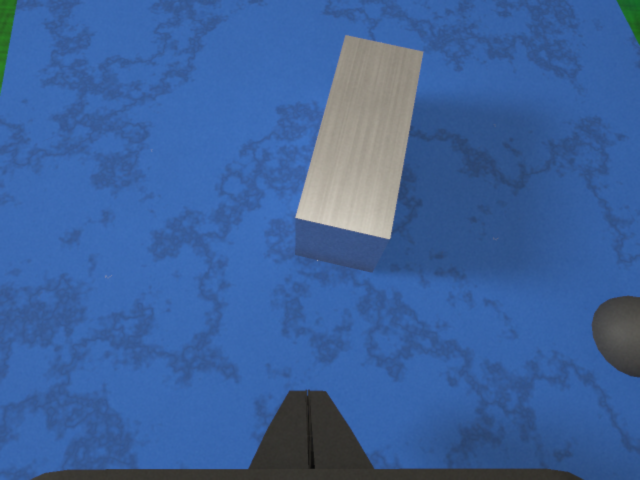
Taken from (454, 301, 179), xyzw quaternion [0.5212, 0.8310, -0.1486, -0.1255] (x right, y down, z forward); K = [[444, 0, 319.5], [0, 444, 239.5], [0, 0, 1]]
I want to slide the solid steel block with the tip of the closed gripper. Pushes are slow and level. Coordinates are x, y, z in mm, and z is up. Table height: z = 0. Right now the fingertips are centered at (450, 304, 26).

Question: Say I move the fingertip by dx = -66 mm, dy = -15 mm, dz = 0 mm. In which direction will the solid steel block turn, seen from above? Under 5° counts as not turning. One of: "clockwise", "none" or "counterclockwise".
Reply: none

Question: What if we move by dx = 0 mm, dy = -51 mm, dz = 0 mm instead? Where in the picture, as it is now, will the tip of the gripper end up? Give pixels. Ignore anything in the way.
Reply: (170, 344)

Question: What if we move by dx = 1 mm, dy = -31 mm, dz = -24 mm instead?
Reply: (229, 380)
